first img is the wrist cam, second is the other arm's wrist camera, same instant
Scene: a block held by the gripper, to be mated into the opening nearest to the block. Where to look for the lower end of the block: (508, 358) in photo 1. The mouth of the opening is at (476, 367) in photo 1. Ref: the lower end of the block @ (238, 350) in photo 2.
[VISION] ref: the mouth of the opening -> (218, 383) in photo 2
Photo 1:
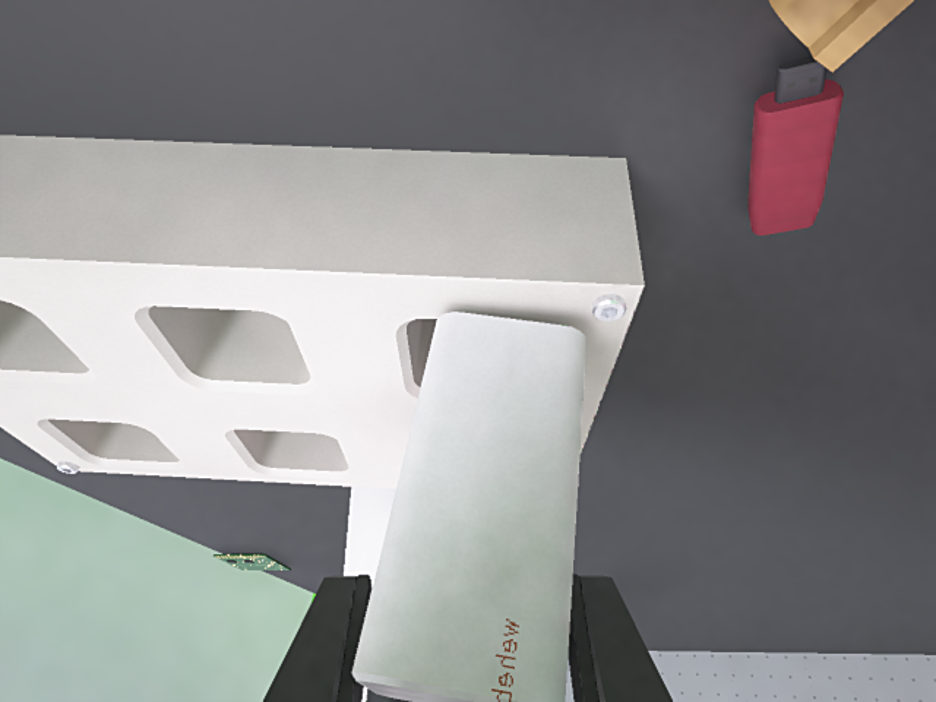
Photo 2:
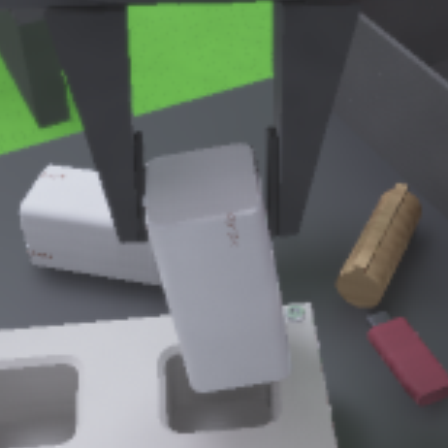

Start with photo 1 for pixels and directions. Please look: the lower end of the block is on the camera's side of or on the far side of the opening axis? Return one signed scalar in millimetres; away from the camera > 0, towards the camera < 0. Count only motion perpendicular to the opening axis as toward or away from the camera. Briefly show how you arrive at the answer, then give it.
Photo 1: tip at (508, 358), opening at (476, 367)
Photo 2: tip at (238, 350), opening at (218, 383)
Let g be the gap along the axis, d the offset away from photo 1's camera, and s the offset to the right in photo 1
s ≈ 6.8 mm
In photo 1 it looks -2.1 mm out along the axis: 0.84 g + 0.54 d - 0.02 s = -2.1
In photo 2 it looks 9.1 mm out along the axis: 0.66 g - 0.75 d = 9.1
Solving: g = 3.5 mm, d = -9.1 mm
Answer: -9.1
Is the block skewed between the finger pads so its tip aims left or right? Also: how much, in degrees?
Right, 9°
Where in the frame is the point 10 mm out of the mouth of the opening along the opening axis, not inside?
(474, 405)
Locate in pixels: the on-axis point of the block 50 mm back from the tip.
(470, 610)
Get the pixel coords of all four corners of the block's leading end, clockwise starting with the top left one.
(440, 309), (585, 328), (565, 400), (445, 383)
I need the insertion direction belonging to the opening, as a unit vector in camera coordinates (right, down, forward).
[0.06, -0.83, 0.56]
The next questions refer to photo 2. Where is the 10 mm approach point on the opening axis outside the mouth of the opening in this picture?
(216, 360)
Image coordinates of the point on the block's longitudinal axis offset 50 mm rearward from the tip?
(209, 221)
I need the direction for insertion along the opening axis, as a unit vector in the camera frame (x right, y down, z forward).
[0.05, 0.75, 0.66]
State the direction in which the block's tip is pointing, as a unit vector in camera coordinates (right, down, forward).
[0.15, 0.73, 0.66]
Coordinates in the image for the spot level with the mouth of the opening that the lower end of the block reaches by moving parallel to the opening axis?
(239, 358)
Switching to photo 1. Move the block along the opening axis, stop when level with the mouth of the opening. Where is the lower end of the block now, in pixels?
(508, 345)
